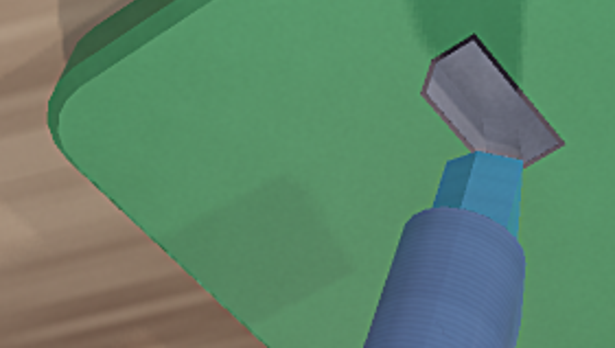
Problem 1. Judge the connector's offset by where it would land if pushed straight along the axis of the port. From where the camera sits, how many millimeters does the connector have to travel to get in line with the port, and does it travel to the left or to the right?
1.4 mm, to the right

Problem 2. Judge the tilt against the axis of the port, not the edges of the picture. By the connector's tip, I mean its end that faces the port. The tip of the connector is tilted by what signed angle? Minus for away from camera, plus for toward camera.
+9.9°

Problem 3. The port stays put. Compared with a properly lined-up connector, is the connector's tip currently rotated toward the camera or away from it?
The tip is rotated 9.9° toward the camera.

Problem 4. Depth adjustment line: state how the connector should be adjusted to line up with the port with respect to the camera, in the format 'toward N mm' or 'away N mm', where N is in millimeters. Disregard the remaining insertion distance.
toward 3.1 mm

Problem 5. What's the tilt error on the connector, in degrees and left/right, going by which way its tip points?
17.2° right

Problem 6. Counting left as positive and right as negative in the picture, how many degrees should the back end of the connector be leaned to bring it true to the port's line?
-17.2°

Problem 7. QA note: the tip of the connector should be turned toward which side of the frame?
Left

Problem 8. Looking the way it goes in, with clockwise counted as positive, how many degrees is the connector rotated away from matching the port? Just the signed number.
+37.0

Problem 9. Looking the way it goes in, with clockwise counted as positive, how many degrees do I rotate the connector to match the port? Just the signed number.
-37.0

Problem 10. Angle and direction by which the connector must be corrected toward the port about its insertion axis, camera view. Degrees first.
37.0° counterclockwise
